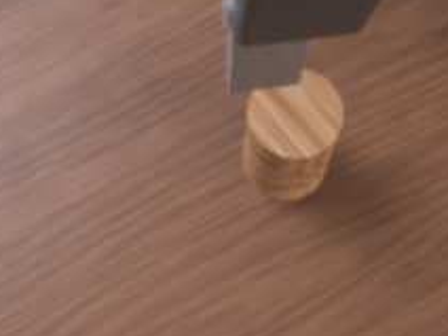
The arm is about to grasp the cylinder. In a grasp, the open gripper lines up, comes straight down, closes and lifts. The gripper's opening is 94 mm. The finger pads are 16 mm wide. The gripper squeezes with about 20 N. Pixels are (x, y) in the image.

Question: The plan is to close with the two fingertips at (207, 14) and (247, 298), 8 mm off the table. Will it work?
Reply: No
